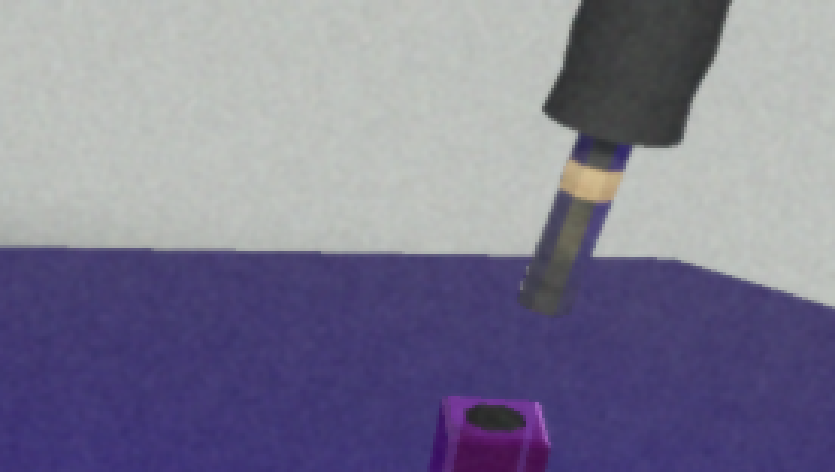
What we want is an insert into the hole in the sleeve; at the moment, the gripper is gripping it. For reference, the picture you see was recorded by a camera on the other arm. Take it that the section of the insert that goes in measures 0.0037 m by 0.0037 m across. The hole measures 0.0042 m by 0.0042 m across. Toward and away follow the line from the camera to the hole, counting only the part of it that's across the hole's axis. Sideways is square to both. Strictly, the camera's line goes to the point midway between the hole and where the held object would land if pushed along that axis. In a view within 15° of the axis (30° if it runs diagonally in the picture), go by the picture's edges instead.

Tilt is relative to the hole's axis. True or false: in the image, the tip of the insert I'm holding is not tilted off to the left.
False

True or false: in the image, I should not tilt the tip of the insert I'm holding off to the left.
True

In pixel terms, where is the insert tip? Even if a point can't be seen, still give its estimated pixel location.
[543, 304]

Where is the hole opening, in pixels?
[495, 417]

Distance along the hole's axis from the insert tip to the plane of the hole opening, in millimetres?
8 mm

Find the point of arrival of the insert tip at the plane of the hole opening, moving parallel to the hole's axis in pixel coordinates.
[522, 403]

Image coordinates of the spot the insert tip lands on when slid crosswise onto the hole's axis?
[516, 318]

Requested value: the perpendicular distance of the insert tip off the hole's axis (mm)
3 mm
